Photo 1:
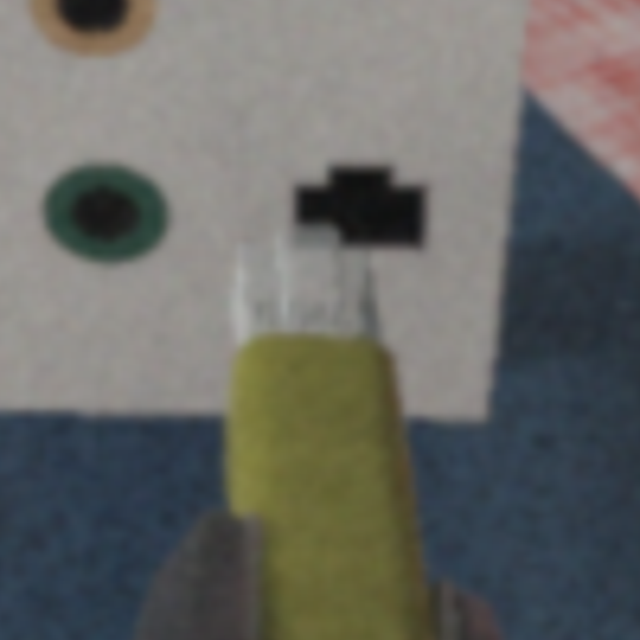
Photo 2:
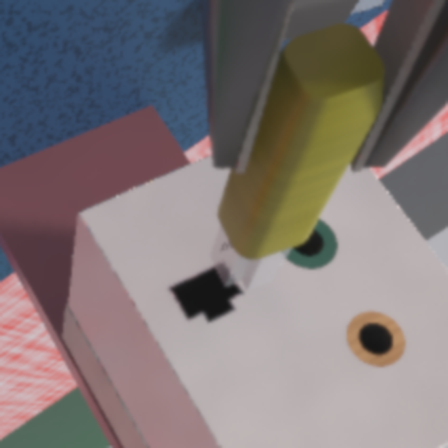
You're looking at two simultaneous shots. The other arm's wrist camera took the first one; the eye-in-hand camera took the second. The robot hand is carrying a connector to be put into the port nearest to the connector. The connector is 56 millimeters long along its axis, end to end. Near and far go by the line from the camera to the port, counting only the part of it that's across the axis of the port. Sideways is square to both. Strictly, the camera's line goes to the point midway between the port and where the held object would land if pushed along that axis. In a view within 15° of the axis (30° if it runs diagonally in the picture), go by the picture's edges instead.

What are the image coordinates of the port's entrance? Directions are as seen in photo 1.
x=358, y=216

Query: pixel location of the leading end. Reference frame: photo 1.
x=301, y=271

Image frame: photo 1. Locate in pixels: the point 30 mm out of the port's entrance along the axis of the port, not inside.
x=364, y=437

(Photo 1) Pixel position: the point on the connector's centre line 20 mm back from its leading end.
x=313, y=424

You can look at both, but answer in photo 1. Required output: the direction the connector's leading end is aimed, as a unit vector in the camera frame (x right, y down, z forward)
[0.01, -0.65, 0.76]

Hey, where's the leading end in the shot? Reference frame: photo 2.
x=245, y=261

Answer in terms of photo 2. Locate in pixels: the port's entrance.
x=205, y=290

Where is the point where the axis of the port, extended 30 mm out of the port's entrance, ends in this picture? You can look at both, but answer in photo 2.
x=242, y=210

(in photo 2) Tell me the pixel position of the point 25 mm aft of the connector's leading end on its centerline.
x=276, y=191

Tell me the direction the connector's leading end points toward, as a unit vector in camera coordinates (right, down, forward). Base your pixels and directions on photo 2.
[0.00, 0.37, 0.93]

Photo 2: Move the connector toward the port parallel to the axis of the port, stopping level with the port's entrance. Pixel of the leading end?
x=233, y=285

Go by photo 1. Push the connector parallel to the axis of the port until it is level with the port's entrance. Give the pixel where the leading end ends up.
x=301, y=204

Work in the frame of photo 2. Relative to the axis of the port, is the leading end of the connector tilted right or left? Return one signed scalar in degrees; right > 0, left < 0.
+2

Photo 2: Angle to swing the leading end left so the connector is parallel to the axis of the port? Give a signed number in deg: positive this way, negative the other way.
+2

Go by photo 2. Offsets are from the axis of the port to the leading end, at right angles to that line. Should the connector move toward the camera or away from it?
toward

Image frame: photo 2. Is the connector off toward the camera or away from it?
away

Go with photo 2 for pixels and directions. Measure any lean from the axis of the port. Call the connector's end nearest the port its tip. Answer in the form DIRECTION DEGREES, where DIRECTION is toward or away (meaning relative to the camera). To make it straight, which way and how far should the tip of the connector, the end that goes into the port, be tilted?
toward 3

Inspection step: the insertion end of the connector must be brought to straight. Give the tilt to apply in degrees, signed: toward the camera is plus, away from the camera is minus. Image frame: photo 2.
3°

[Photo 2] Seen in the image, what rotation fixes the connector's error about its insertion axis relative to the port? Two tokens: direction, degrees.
anticlockwise 7

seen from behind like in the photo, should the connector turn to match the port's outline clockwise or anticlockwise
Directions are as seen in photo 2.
anticlockwise
